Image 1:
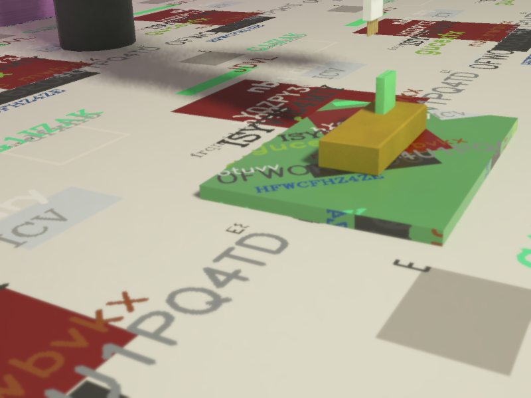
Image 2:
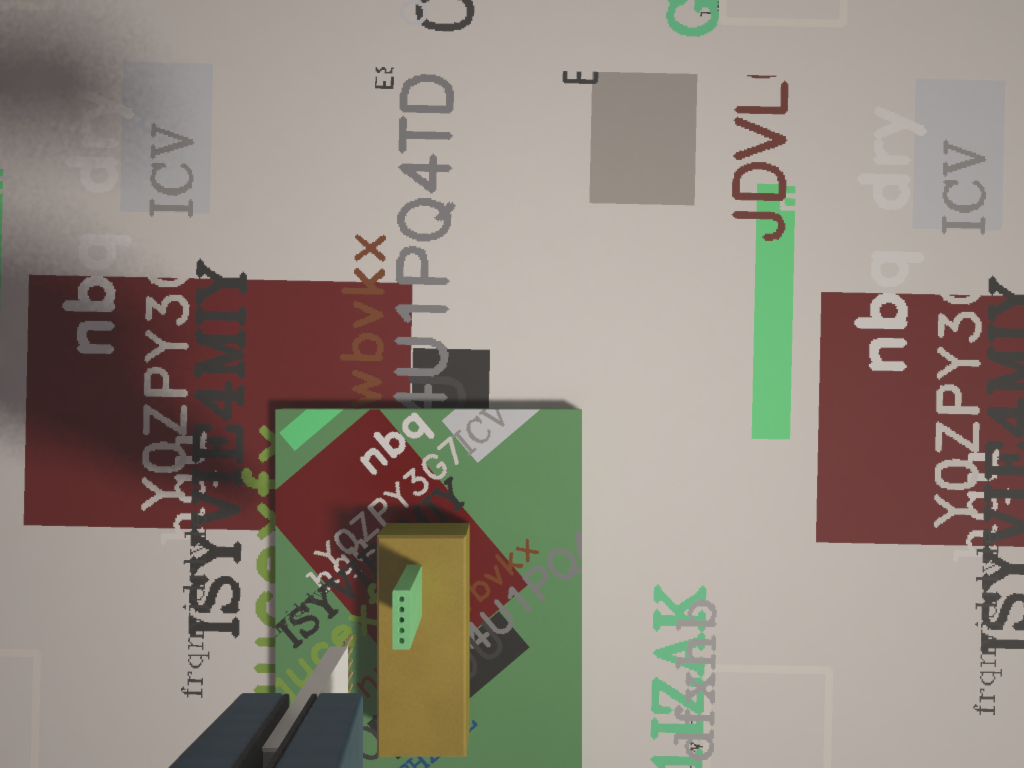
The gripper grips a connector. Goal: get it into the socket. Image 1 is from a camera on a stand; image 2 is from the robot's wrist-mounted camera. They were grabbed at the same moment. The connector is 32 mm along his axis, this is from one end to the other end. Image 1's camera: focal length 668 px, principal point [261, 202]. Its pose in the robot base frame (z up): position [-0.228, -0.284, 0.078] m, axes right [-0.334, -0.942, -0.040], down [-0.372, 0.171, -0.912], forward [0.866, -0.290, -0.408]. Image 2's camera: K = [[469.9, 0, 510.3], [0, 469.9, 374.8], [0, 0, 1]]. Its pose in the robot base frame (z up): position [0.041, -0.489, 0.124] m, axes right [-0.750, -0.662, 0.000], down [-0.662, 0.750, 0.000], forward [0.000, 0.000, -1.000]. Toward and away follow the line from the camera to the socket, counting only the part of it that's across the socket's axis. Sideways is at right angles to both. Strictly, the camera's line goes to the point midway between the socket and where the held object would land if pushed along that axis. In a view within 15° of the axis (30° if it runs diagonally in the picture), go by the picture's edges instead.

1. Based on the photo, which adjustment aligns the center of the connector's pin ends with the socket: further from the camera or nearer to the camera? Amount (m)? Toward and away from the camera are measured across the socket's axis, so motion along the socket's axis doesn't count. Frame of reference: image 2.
Nearer, 0.0031 m
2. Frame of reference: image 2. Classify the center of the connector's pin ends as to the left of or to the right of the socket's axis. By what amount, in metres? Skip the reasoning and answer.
Left, 0.0061 m
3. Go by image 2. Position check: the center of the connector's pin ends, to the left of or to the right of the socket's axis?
Left
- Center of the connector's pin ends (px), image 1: [372, 34]
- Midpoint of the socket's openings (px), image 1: [386, 73]
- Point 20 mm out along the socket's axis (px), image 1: [388, 26]
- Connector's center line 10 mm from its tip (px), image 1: [373, 10]
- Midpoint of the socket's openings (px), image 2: [401, 620]
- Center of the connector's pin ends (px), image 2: [350, 660]
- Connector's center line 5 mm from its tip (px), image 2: [341, 676]
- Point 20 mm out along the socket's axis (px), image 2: [378, 671]
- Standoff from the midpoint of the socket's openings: 0.0163 m
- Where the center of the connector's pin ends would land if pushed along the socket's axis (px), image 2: [373, 620]
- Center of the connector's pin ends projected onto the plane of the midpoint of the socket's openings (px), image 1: [371, 72]
